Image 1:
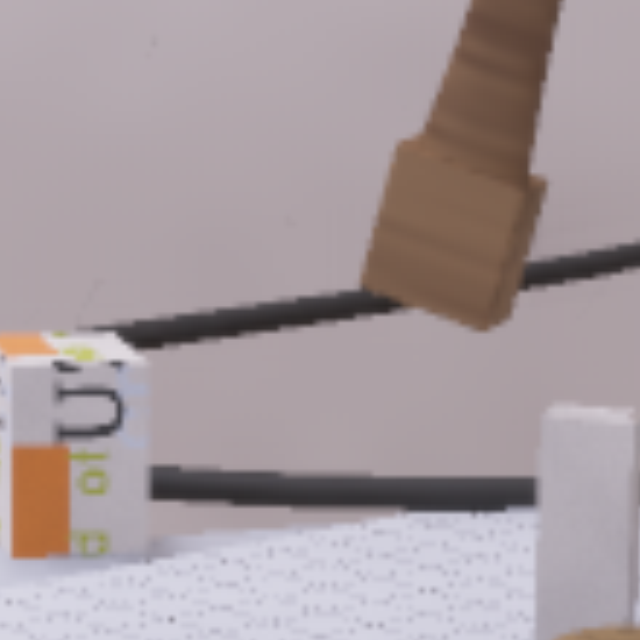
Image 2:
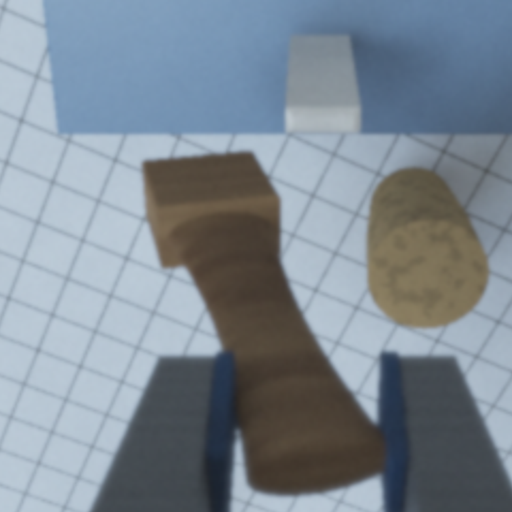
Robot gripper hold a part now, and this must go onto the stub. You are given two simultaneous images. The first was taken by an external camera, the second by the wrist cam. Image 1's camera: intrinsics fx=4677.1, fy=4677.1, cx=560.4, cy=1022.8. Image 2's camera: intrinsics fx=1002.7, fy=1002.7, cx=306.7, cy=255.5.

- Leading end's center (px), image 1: [434, 303]
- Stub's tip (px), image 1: [593, 409]
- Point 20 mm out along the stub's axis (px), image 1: [598, 268]
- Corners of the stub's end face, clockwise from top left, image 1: [552, 406], [558, 403], [634, 411], [629, 414]
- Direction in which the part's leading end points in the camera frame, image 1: [-0.27, 0.88, 0.40]
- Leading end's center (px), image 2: [199, 183]
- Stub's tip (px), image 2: [322, 122]
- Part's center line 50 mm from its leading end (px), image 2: [259, 322]
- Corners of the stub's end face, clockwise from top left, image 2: [292, 116], [353, 116], [353, 129], [292, 129]
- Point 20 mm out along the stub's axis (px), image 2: [324, 160]
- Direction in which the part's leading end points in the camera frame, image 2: [-0.26, -0.44, 0.86]
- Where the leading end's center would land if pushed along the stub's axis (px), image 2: [206, 155]
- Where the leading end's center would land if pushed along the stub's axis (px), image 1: [431, 402]
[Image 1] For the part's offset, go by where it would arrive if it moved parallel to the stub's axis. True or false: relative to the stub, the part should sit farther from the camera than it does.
False
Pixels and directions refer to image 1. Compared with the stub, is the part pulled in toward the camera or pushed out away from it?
Pushed out
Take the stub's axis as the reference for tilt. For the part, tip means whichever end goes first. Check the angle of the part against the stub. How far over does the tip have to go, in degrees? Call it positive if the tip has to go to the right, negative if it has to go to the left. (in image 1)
+14°
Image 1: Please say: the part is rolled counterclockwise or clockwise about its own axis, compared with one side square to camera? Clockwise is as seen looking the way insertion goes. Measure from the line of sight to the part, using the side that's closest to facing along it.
Clockwise
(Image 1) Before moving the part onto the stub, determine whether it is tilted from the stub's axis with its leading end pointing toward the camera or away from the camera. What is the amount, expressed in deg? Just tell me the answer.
Away, 6°
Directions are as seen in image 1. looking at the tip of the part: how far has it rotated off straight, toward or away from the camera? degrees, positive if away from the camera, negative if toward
+6°
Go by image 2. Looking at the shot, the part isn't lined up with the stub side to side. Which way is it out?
Left
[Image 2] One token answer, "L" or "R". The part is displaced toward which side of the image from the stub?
L
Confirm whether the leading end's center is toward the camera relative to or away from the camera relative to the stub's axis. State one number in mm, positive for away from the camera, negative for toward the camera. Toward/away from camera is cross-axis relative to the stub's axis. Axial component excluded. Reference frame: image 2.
+9
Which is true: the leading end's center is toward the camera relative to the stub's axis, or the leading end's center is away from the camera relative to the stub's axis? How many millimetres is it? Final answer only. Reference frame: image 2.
Away, 9 mm
